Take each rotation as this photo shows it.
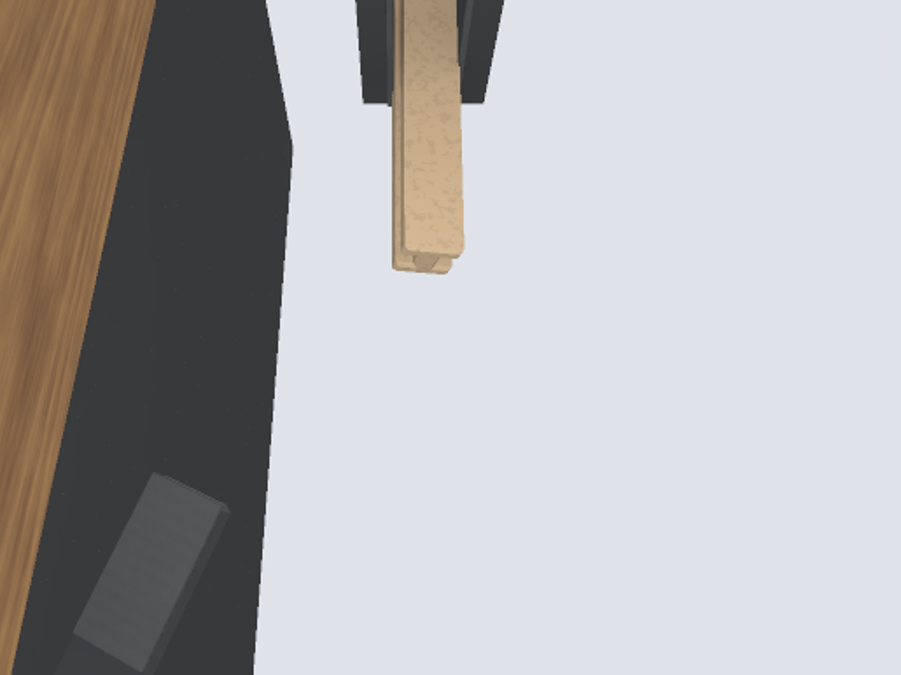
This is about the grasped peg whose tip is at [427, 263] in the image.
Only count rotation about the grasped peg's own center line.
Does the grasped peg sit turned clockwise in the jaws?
yes
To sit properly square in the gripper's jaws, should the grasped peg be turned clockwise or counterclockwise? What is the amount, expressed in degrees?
12° counterclockwise
